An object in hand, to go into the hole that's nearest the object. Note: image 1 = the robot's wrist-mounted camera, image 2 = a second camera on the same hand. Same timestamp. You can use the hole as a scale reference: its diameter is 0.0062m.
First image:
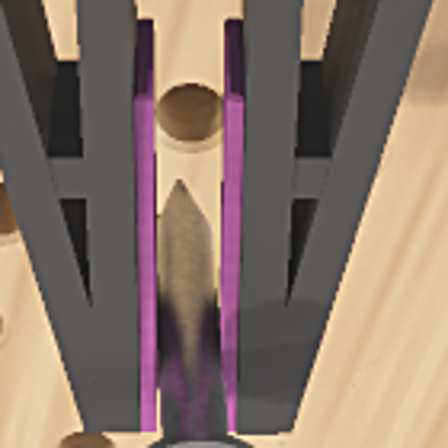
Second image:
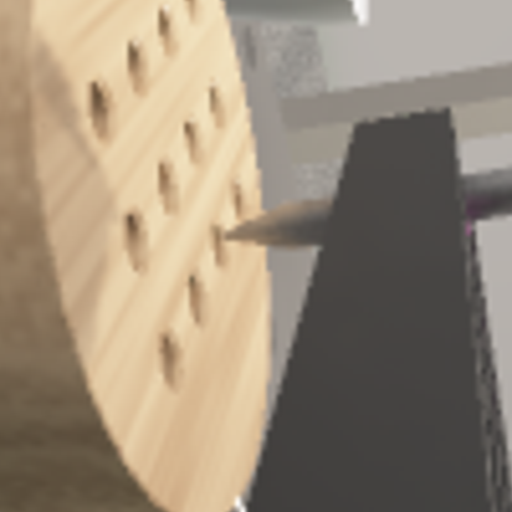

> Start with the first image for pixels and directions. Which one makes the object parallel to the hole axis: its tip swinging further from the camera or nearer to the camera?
nearer

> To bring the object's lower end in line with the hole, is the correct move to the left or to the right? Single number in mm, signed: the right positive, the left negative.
+1

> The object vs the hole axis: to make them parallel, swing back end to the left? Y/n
yes

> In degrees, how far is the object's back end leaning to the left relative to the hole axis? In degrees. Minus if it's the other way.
-2

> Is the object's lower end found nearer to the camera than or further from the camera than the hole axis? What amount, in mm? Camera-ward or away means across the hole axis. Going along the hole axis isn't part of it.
0 mm

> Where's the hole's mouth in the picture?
[191, 117]

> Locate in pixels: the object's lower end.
[179, 182]

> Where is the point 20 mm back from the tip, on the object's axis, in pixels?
[188, 336]

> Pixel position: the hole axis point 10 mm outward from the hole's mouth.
[190, 187]

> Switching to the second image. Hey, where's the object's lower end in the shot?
[222, 236]

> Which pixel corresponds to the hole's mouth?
[137, 241]

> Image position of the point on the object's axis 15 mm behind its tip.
[364, 215]

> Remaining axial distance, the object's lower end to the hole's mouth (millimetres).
9 mm

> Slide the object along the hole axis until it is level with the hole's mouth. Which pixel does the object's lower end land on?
[140, 246]

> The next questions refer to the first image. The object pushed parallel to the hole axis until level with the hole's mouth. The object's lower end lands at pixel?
[179, 121]
